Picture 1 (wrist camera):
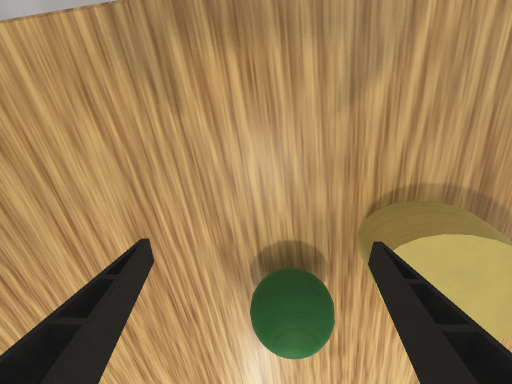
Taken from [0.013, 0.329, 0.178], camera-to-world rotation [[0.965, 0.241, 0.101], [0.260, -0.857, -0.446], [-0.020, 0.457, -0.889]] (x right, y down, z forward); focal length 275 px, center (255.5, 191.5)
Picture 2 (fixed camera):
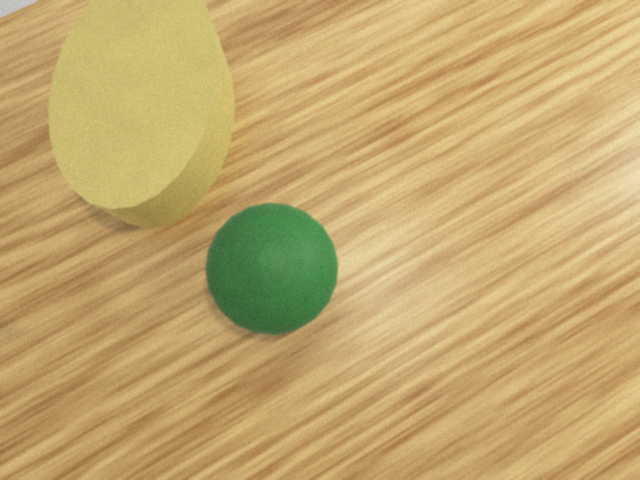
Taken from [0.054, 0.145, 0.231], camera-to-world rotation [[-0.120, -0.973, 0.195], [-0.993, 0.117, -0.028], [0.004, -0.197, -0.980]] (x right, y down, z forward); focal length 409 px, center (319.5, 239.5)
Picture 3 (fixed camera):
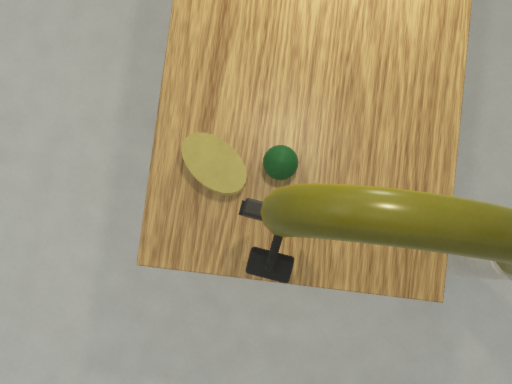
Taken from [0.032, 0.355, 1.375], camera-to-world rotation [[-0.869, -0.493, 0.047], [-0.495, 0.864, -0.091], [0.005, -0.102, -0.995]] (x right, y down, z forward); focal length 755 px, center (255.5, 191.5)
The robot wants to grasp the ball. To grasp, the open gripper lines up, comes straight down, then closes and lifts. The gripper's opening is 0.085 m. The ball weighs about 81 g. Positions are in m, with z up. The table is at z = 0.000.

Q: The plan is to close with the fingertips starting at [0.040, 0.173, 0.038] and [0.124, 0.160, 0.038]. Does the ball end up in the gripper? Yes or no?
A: Yes
